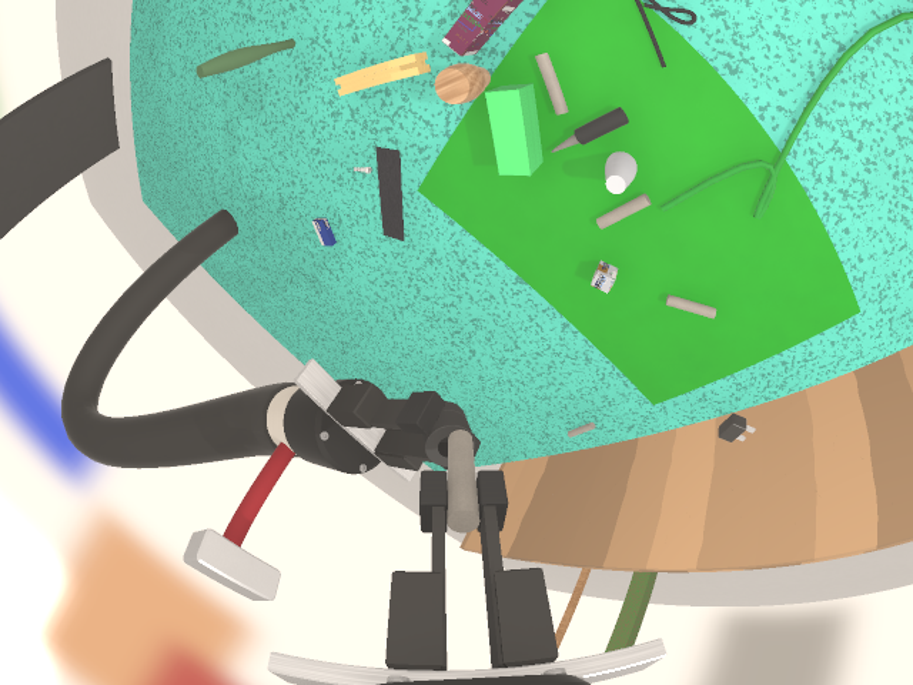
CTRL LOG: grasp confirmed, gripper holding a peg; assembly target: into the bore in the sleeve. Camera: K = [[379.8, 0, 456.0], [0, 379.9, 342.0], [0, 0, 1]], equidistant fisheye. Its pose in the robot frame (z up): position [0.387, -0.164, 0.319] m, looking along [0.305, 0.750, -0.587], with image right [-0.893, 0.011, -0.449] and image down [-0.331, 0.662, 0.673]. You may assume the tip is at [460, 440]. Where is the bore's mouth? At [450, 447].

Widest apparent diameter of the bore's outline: 26 px
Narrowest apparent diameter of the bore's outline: 21 px
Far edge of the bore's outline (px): [453, 456]
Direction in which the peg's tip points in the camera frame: [-0.01, -0.29, 0.96]
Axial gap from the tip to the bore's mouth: 1 mm
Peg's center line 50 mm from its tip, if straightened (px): [487, 519]
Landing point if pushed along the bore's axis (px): [459, 438]
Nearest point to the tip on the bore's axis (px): [450, 448]
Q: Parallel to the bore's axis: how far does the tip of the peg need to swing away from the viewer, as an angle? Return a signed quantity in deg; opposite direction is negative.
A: -4
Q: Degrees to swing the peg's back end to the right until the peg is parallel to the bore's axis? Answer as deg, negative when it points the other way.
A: 9
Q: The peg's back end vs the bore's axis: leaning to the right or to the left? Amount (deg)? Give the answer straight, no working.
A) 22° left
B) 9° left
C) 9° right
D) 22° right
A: B
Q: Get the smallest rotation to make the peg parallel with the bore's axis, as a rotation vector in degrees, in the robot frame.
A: [1, -8, -5]
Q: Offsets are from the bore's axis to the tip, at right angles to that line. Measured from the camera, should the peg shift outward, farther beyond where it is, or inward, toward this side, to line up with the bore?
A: Outward
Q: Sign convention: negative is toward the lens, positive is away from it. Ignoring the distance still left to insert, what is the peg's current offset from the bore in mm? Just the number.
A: -3
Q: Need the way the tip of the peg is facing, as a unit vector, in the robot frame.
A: [0.40, 0.52, -0.75]
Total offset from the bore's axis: 6 mm
